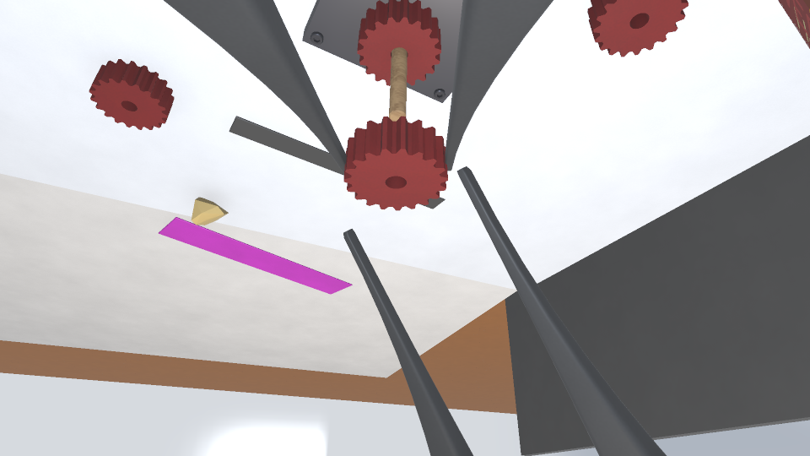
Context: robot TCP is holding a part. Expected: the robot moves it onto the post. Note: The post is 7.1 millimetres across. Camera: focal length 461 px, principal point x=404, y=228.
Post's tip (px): x=397, y=117
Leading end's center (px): x=396, y=151
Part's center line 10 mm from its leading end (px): x=396, y=172
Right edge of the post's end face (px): x=404, y=117
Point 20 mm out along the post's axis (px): x=396, y=155
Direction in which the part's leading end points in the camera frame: [0.00, -0.86, 0.51]
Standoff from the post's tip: 20.5 mm
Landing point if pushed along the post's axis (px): x=397, y=111
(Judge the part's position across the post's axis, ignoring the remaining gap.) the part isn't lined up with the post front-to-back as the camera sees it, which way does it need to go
back, away from the camera
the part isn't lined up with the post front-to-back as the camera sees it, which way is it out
forward, toward the camera
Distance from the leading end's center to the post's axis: 3.2 mm
